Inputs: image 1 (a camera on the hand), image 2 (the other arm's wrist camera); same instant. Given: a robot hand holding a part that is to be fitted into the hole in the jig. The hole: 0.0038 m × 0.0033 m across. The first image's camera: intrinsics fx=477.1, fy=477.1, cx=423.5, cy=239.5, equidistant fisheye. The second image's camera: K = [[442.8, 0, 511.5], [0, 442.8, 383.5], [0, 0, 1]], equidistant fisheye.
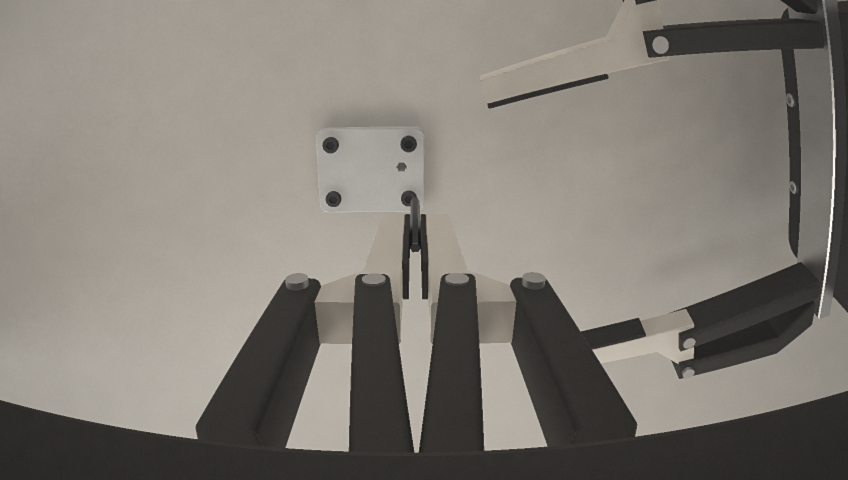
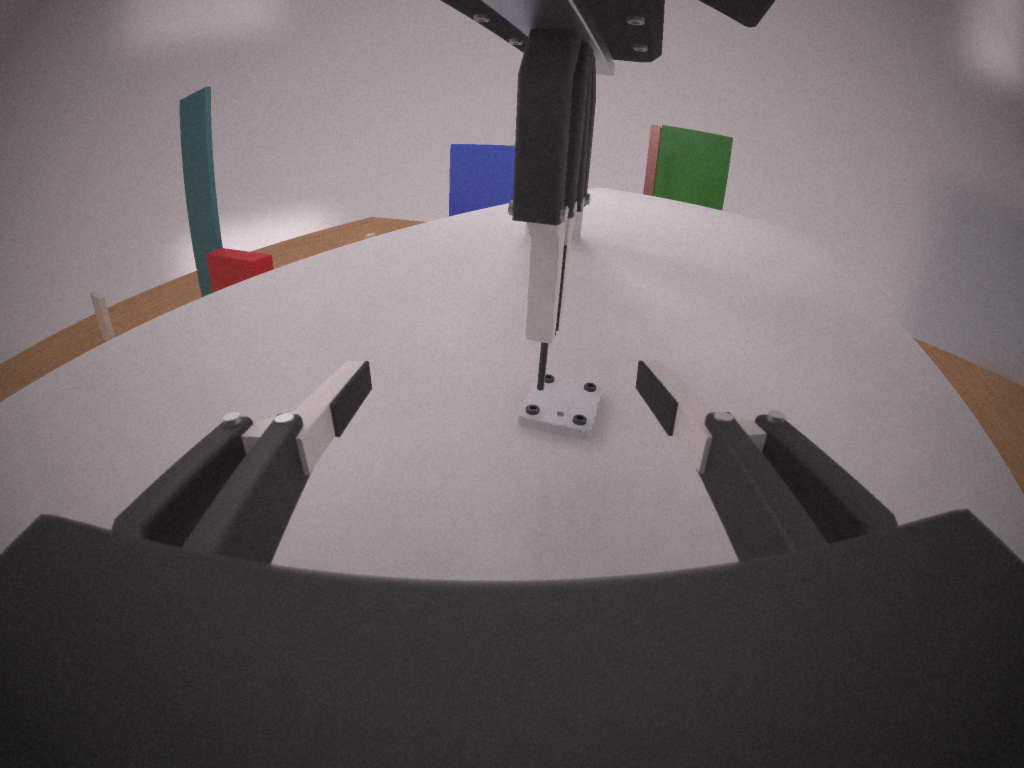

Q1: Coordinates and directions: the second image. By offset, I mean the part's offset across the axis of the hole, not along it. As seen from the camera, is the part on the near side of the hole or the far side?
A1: near
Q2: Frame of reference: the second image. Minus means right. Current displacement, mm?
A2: 9.4 mm
